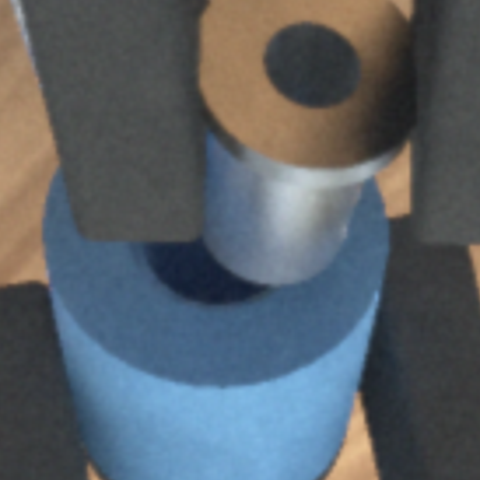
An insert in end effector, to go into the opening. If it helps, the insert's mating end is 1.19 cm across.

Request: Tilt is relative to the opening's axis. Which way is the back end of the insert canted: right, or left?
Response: It's canted right.

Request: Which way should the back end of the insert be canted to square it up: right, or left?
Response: It should be canted left.

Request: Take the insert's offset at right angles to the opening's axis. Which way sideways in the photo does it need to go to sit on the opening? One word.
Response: left
